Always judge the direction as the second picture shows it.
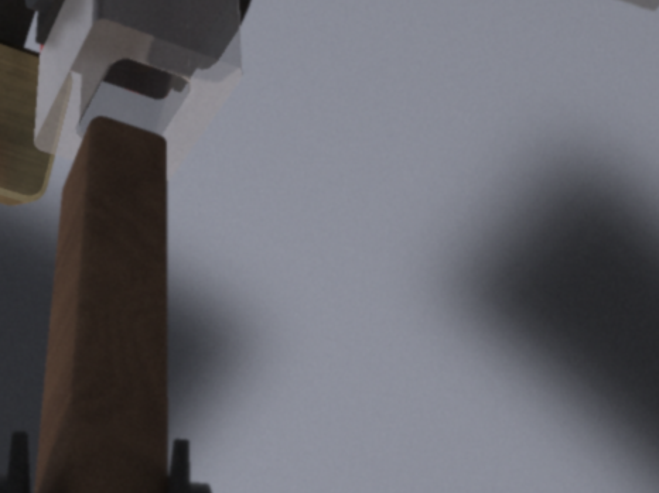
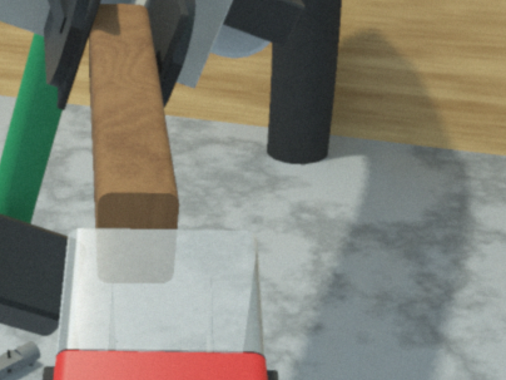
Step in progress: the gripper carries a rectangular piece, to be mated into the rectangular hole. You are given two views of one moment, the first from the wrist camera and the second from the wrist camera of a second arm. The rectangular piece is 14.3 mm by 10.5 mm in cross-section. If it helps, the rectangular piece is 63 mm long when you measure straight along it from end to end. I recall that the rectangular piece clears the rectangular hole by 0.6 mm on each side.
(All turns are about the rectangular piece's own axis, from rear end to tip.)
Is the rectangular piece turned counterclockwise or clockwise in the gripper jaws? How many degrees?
18 deg counterclockwise

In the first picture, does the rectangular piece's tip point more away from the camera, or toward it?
Away
